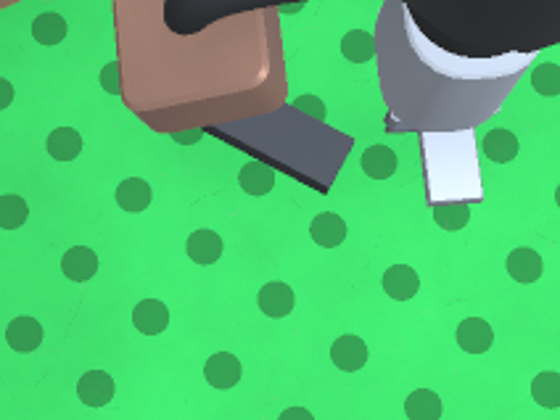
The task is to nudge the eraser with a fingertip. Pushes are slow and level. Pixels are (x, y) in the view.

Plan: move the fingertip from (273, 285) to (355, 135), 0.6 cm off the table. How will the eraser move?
It slides, and turns counterclockwise by about 40° (seen from above).
